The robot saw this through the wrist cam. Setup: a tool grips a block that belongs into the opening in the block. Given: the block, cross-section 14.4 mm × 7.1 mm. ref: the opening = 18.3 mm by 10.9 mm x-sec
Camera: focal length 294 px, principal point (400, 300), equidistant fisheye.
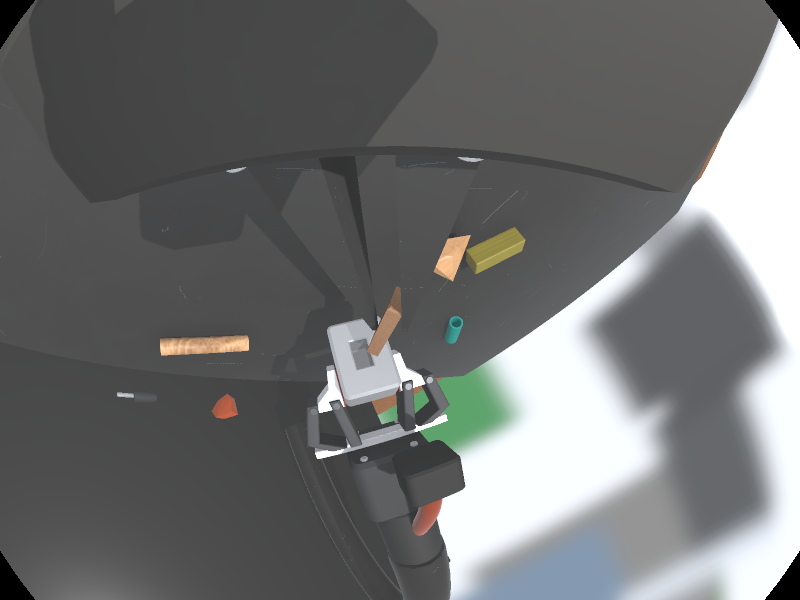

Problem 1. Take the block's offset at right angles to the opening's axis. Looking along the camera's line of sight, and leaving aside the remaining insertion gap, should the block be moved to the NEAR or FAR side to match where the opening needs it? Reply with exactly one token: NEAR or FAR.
NEAR

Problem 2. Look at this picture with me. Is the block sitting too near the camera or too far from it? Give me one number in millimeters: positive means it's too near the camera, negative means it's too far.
-2.7 mm
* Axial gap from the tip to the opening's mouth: 9.9 mm
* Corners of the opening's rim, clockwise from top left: (349, 341), (366, 337), (374, 364), (356, 369)
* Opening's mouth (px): (361, 353)
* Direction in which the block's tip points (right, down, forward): [-0.28, 0.53, 0.80]

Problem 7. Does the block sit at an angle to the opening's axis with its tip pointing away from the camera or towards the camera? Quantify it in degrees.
4.1 degrees towards

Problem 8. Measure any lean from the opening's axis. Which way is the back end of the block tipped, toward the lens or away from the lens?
Away from the lens
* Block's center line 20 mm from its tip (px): (383, 329)
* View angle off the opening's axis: 19.3 degrees

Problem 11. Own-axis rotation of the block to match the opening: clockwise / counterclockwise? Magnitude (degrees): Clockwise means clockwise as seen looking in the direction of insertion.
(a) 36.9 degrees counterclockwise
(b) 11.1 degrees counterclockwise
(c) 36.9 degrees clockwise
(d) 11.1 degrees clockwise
a

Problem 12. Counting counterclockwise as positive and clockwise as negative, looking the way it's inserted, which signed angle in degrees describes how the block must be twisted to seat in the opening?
36.9°
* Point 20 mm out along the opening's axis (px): (361, 341)
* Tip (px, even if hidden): (375, 344)
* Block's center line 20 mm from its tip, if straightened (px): (377, 330)
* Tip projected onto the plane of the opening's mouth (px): (375, 350)
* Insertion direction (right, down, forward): [-0.13, 0.50, 0.86]

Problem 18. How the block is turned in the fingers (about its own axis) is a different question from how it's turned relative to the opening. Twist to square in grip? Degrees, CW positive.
-16.1°

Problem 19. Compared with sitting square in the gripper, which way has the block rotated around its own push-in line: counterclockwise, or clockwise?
It has rotated clockwise, by 16.1 degrees.

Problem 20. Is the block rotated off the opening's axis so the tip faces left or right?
Left

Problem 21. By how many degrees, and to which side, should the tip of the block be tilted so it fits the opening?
9.1° to the right

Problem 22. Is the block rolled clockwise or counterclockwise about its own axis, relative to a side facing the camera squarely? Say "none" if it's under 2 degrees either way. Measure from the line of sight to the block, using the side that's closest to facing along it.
Counterclockwise
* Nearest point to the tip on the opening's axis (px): (361, 347)

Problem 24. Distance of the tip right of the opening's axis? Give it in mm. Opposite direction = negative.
8.1

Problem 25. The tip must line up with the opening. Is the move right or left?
Left
